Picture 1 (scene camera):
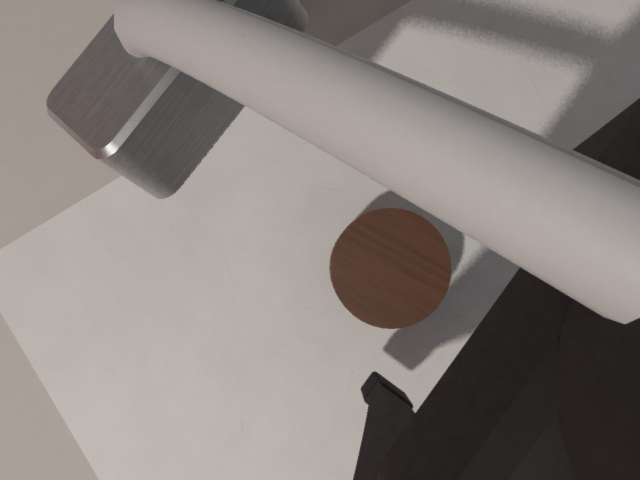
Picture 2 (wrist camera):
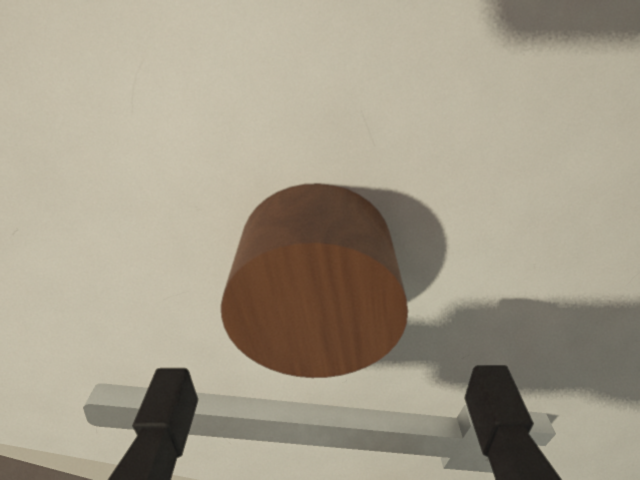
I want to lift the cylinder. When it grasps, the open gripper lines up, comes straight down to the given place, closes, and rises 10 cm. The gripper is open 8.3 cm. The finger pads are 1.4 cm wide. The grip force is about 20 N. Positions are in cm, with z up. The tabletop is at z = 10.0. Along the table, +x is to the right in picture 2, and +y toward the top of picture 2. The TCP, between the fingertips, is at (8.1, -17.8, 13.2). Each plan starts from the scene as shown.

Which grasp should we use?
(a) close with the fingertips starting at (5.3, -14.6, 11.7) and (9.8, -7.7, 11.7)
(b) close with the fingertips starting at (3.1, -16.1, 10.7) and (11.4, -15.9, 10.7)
(b)

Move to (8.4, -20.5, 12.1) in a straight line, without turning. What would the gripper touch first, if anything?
Nothing

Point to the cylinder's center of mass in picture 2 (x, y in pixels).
(315, 281)
